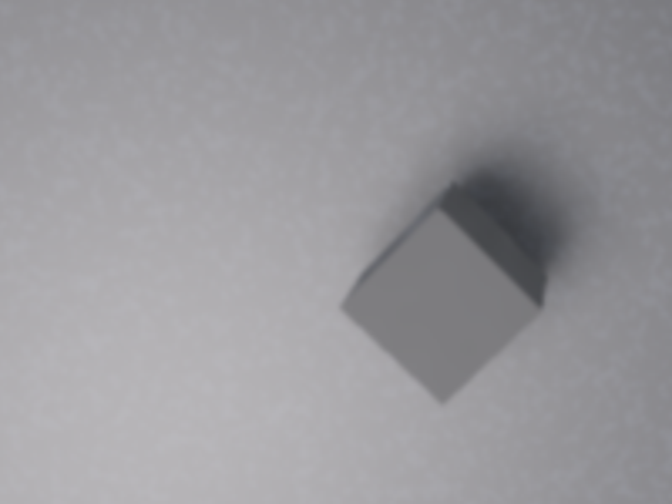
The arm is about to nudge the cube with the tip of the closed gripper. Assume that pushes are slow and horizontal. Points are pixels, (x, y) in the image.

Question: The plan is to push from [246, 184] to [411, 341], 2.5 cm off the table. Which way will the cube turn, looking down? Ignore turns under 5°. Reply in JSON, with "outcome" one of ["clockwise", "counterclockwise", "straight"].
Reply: {"outcome": "counterclockwise"}
